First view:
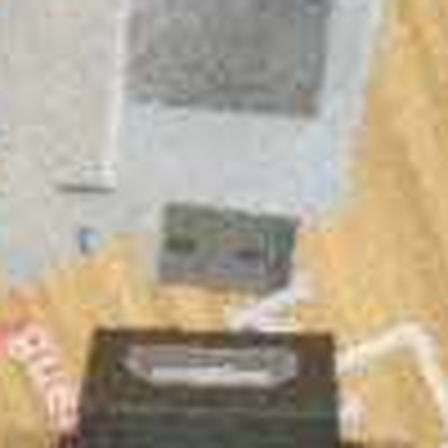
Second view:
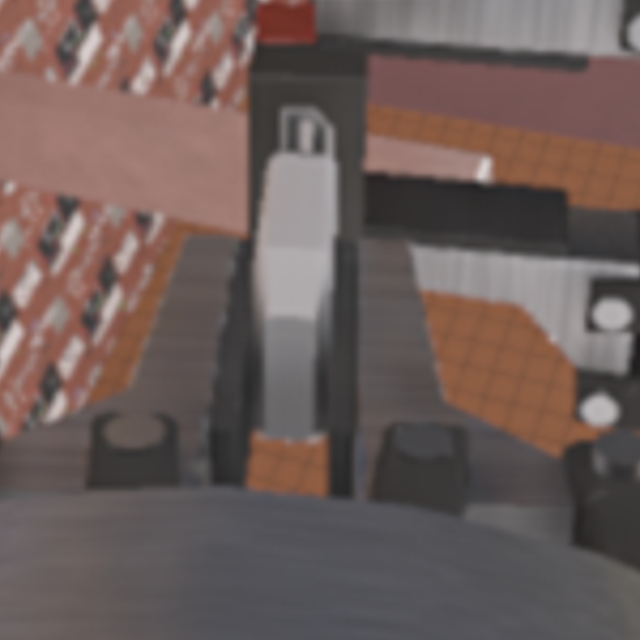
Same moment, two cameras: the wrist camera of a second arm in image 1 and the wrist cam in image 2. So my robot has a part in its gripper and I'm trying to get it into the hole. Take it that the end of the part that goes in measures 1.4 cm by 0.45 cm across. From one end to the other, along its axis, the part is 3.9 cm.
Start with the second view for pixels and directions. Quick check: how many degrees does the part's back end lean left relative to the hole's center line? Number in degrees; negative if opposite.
0.5

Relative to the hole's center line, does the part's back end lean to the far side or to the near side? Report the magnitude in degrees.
near side, 6.4°

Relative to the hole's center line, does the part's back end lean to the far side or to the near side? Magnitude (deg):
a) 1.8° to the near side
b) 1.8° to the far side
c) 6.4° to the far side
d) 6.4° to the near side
d
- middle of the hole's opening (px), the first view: (211, 366)
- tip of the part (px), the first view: (210, 280)
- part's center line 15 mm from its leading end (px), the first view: (232, 127)
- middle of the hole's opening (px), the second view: (306, 166)
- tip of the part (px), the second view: (303, 206)
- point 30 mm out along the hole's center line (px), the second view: (297, 307)
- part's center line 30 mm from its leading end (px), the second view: (293, 333)
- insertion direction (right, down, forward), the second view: [0.03, -0.46, 0.89]
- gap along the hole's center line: 9 mm
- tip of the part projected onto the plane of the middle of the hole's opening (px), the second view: (305, 167)
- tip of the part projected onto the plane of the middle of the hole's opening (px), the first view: (210, 366)
